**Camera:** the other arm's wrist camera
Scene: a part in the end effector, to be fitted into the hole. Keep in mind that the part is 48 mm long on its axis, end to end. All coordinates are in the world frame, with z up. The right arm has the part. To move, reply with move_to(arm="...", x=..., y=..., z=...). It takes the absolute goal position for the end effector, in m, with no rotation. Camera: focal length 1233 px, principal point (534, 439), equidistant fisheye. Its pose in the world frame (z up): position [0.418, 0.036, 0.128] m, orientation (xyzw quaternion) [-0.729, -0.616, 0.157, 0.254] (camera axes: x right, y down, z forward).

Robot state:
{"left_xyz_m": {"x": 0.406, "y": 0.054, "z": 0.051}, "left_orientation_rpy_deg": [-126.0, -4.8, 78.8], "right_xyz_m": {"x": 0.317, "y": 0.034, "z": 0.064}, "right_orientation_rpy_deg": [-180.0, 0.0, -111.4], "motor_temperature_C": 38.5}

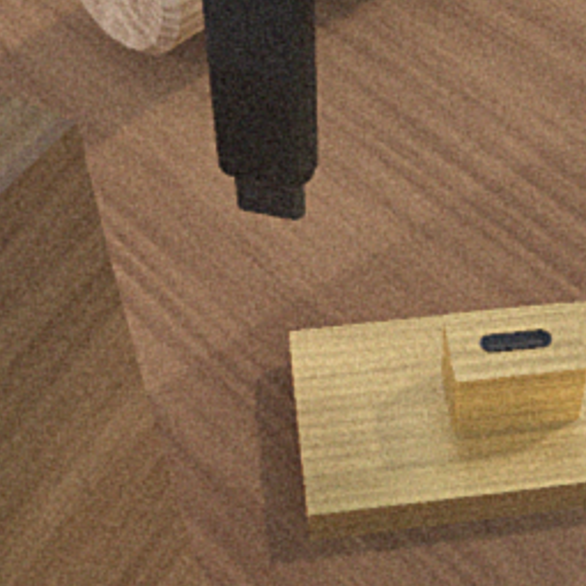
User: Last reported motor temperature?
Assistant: 38.5 C
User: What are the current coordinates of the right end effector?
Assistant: {"x": 0.317, "y": 0.034, "z": 0.064}
